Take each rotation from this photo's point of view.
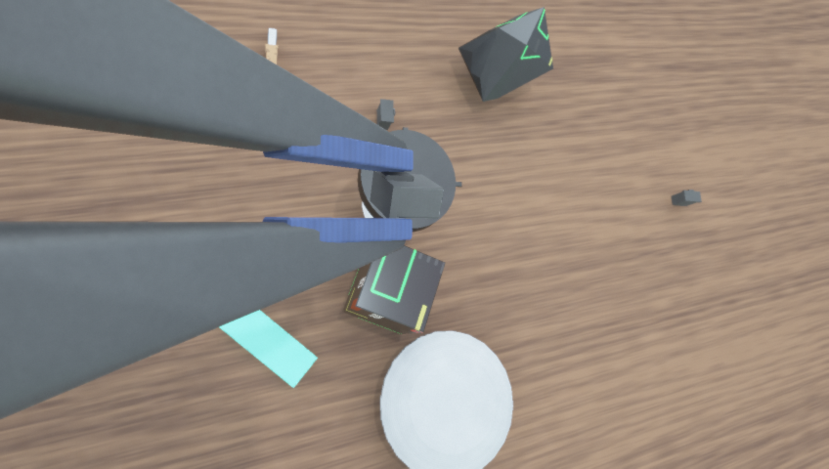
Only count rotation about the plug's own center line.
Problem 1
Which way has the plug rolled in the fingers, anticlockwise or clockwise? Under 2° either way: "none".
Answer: clockwise
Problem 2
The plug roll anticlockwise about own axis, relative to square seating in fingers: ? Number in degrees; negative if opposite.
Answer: -19
